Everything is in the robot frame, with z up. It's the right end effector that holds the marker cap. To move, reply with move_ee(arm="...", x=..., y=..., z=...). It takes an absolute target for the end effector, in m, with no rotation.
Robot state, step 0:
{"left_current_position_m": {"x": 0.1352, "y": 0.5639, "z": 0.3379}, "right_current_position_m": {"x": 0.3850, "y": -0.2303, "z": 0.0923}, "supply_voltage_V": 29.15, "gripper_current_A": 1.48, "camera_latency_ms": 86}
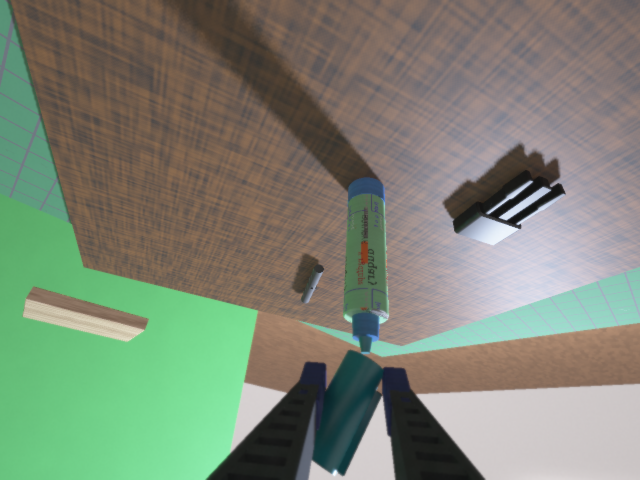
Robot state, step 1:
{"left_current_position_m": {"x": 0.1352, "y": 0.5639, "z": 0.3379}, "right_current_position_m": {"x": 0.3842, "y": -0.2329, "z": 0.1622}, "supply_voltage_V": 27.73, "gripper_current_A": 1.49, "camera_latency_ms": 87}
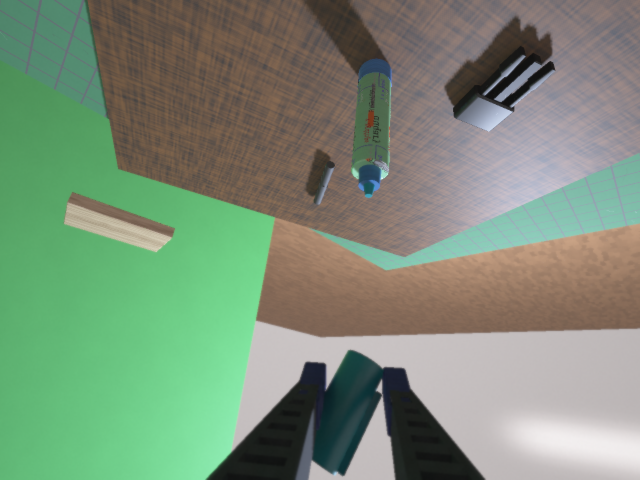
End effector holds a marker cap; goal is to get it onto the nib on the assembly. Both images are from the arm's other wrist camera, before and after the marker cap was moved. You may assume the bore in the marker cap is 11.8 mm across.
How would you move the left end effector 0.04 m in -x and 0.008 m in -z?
move_ee(arm="left", x=0.0952, y=0.5639, z=0.3299)
